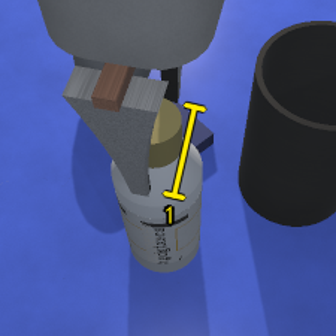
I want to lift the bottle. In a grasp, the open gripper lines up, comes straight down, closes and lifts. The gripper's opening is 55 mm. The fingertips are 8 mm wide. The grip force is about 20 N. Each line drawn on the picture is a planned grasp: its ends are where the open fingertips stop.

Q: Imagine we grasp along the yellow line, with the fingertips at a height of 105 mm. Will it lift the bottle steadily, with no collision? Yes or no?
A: No
